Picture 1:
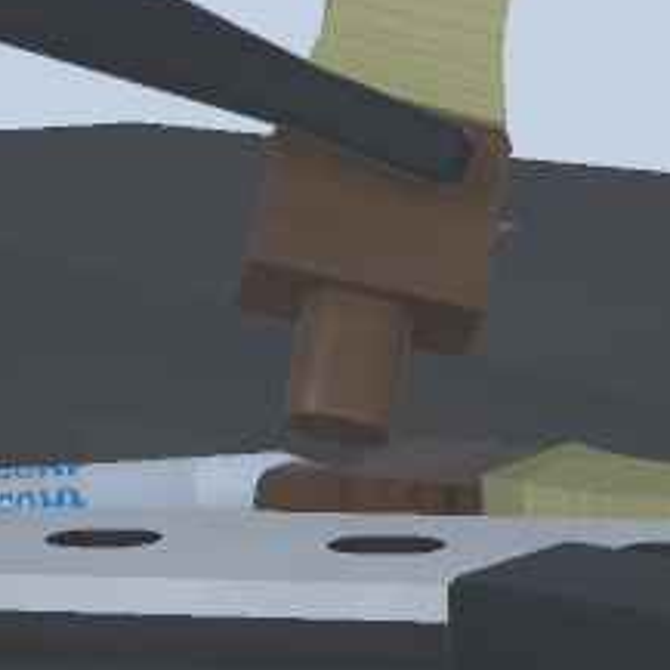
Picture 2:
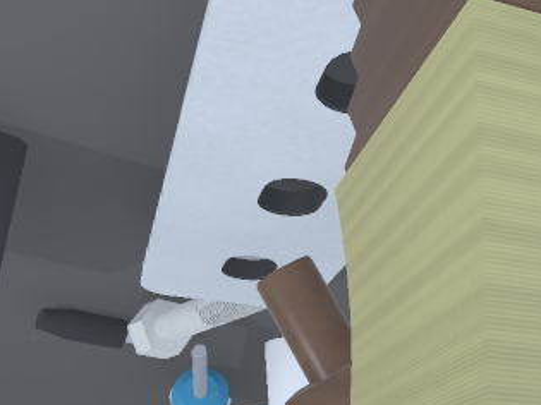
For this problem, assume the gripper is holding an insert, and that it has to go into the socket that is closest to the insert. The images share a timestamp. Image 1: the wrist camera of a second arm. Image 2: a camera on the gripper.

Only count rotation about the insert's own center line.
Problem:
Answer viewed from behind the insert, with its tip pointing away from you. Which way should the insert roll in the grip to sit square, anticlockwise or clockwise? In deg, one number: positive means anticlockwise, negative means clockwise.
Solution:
+7
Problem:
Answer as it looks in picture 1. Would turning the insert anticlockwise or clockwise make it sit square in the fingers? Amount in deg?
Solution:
7 degrees clockwise
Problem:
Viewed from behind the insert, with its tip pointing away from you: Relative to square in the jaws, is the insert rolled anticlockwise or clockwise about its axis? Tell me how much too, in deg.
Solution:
7 degrees clockwise
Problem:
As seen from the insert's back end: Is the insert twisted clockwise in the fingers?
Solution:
Yes
